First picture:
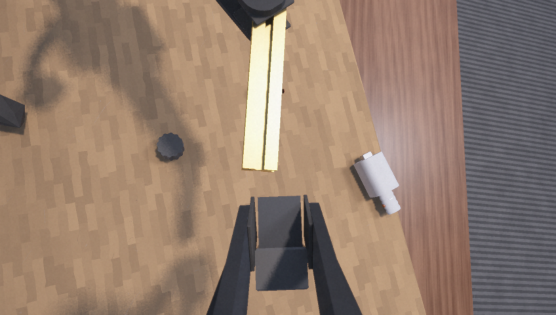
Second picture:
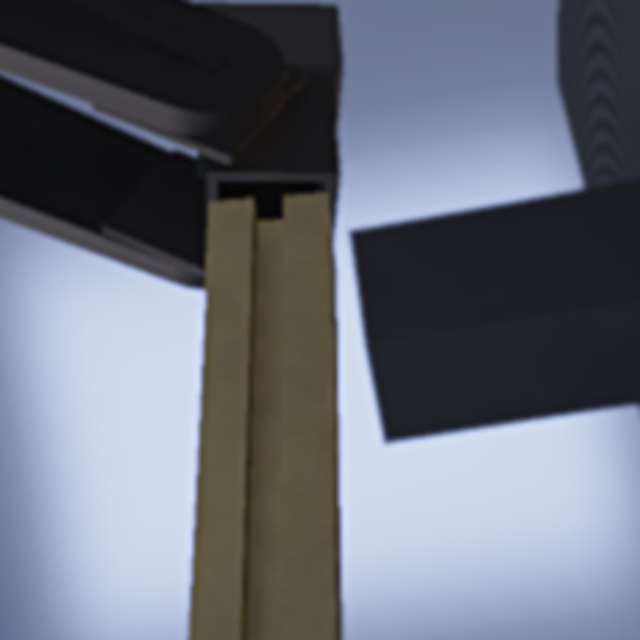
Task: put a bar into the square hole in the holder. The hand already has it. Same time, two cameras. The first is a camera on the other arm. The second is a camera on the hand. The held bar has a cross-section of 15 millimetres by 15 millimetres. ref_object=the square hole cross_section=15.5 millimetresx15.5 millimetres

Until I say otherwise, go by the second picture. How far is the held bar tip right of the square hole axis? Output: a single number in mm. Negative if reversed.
0

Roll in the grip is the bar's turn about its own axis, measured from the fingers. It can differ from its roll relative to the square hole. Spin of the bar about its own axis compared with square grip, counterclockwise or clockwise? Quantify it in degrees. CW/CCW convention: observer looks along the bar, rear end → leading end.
counterclockwise, 6.7°

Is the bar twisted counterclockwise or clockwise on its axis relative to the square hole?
counterclockwise

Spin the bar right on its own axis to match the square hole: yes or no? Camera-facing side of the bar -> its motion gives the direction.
yes

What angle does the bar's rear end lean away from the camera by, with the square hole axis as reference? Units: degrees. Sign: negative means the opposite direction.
5.2

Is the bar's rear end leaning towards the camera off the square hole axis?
no

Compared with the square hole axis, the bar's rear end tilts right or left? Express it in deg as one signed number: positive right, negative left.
-2.5

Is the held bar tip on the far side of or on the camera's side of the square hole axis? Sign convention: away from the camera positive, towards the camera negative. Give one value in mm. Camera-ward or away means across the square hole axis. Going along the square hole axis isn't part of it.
-9

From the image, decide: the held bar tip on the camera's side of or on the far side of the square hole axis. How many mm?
camera's side, 9 mm
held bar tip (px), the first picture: x=258, y=170
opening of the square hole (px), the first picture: x=279, y=197
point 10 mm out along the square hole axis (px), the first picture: x=278, y=175
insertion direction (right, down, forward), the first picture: [0.04, 0.99, -0.16]
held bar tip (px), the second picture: x=275, y=238
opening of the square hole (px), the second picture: x=271, y=223
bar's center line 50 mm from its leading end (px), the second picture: x=270, y=581
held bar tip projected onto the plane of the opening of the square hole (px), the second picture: x=273, y=173
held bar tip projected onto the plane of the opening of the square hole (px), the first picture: x=259, y=197
